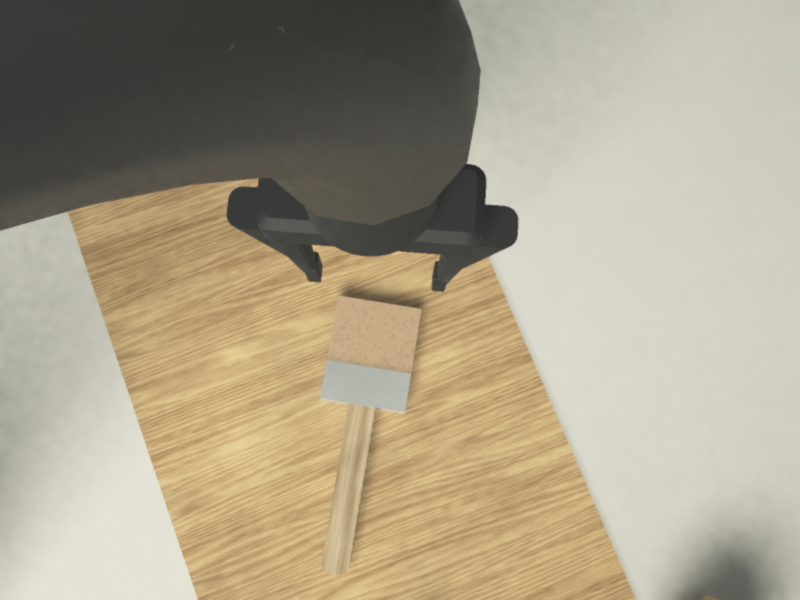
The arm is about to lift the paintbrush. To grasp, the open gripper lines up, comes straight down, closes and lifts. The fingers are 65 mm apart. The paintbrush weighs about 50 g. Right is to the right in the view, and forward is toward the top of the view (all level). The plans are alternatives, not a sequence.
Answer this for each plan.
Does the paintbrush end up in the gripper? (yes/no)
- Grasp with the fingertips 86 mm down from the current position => yes
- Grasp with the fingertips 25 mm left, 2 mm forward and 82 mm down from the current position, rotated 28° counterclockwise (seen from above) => no
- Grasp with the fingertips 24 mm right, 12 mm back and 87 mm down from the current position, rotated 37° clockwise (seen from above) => no
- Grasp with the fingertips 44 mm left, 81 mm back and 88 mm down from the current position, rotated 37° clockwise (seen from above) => no
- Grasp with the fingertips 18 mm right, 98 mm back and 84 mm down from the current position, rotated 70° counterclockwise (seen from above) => no
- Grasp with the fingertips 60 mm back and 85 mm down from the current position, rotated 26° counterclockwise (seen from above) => yes
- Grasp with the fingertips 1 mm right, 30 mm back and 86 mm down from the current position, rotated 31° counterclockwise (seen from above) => no
